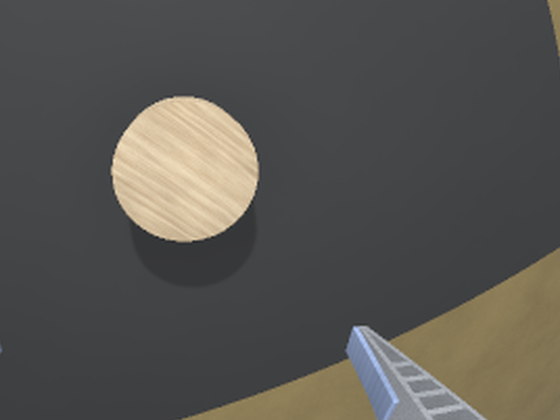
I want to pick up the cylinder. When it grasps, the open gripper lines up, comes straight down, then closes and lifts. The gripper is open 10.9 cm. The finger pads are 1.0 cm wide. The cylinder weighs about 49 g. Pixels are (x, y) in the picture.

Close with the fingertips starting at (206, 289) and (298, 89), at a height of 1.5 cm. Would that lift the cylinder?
No.
